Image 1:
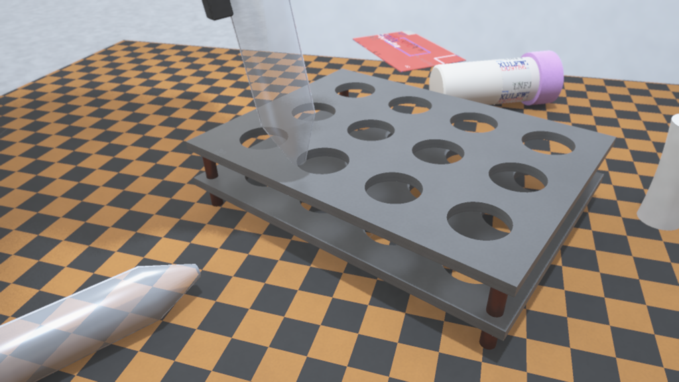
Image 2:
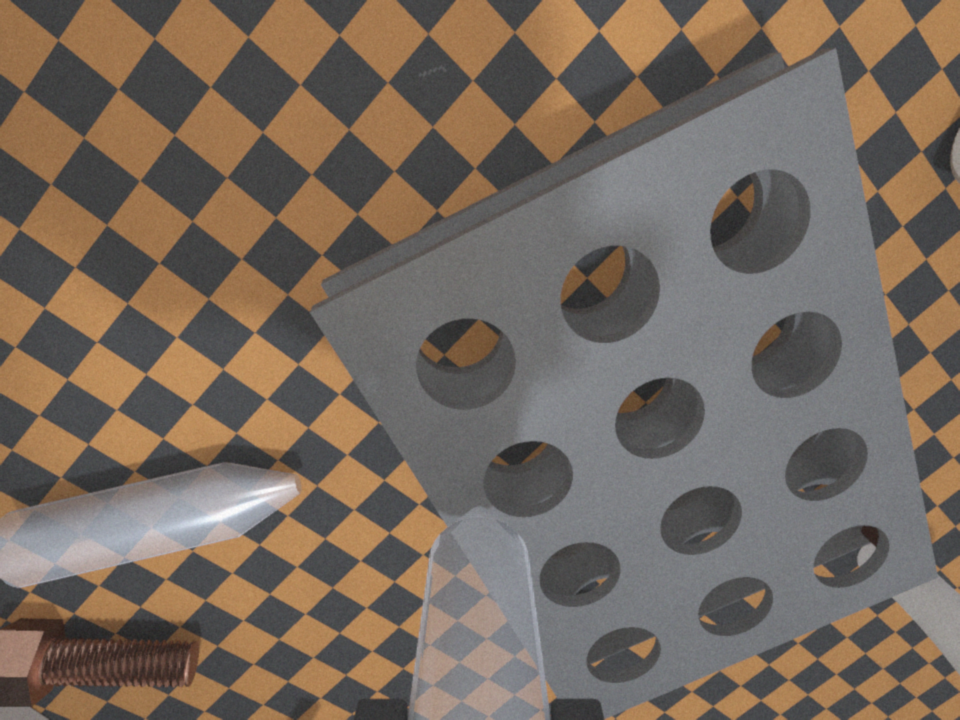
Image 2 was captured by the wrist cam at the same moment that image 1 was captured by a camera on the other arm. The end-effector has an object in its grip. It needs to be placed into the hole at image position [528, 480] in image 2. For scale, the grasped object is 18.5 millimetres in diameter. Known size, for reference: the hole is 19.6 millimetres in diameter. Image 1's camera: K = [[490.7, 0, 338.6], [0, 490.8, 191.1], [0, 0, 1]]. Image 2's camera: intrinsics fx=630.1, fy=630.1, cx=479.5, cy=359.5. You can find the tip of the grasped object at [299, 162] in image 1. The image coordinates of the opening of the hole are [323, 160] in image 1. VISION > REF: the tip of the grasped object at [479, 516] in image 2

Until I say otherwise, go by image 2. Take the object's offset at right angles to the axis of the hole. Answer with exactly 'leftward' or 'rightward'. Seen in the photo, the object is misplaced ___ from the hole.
leftward
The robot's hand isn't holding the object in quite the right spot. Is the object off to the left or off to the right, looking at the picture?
It's off to the left.
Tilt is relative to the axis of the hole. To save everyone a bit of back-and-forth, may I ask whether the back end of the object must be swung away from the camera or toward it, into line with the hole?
Away
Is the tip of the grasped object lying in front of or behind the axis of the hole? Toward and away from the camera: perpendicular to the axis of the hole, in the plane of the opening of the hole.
behind
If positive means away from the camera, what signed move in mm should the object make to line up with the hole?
-2.4 mm
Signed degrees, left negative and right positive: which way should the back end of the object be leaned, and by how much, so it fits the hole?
+4.4°
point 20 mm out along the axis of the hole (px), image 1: [320, 110]
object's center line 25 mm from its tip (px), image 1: [282, 94]
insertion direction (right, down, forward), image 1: [0.02, 0.83, 0.55]
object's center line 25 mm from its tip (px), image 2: [479, 589]
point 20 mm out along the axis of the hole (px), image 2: [548, 541]
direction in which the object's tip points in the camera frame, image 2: [0.00, -0.27, 0.96]
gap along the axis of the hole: 4.7 mm
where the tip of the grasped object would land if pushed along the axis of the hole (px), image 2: [476, 502]
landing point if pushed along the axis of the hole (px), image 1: [300, 174]
